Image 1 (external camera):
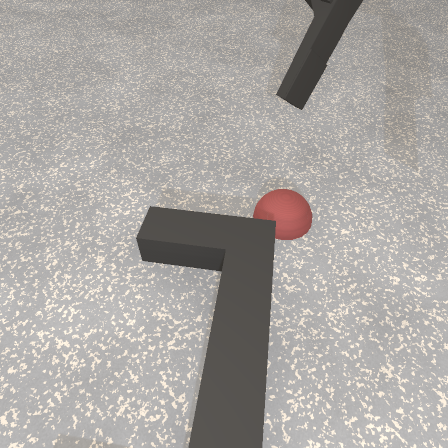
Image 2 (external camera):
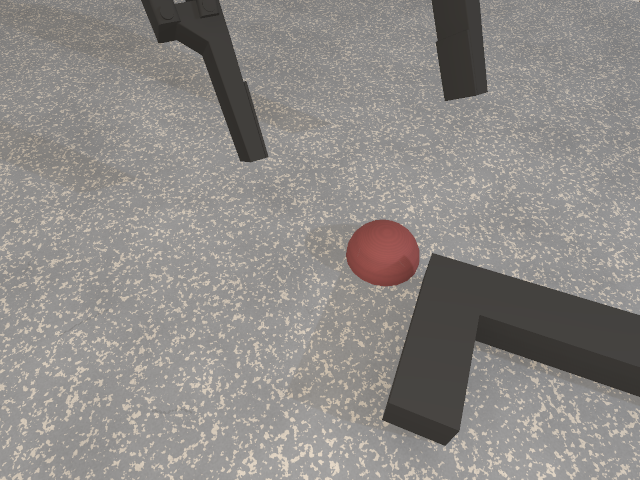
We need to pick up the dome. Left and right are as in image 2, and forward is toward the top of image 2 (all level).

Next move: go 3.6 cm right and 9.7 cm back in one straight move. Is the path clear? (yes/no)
yes
